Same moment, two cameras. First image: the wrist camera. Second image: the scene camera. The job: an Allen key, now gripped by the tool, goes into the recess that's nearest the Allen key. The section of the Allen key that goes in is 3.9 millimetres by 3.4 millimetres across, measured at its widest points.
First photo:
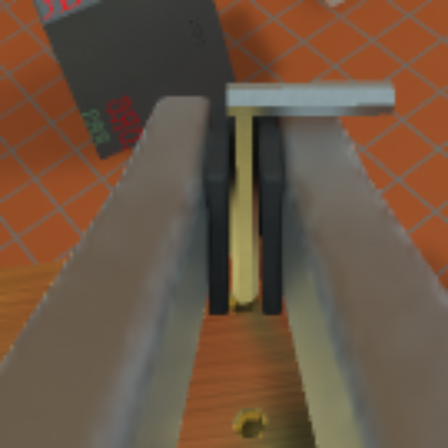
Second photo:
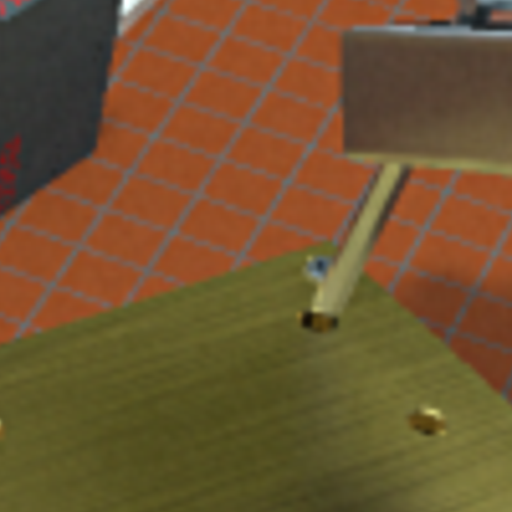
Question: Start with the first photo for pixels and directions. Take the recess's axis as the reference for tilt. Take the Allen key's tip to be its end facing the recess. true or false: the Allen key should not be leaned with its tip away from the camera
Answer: true
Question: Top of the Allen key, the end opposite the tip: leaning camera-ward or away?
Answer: Camera-ward
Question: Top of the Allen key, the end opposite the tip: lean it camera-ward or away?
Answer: Away
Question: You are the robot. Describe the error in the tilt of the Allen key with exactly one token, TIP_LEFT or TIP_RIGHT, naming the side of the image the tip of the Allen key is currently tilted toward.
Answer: TIP_LEFT
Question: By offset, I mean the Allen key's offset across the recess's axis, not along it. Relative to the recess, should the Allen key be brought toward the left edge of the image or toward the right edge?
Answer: It should be brought toward the left edge.
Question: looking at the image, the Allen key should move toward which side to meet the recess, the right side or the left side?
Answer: the left side
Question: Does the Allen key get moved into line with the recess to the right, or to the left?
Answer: left
